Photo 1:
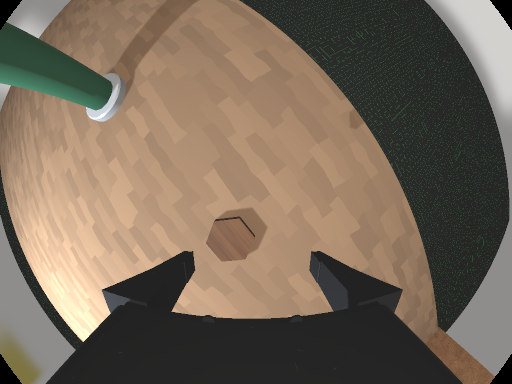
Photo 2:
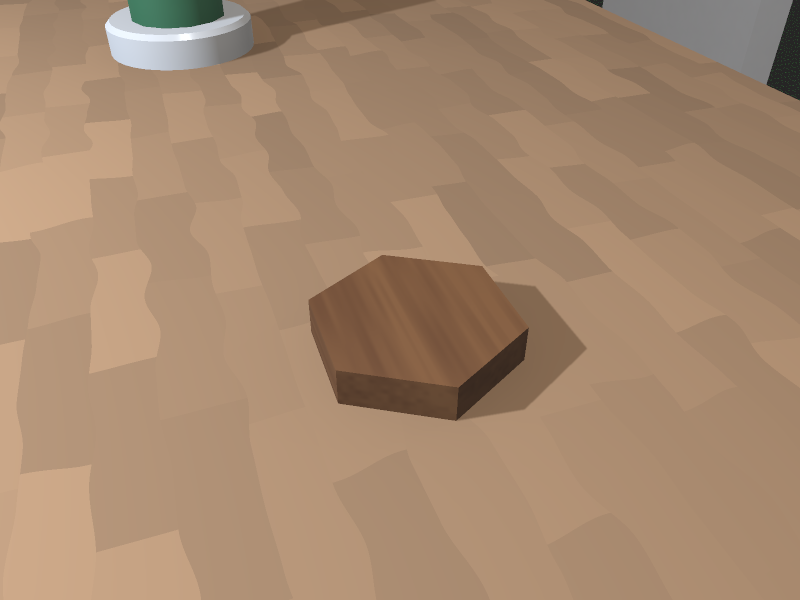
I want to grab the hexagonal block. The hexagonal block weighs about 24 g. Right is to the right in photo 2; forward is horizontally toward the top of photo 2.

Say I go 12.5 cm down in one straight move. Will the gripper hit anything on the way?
Yes
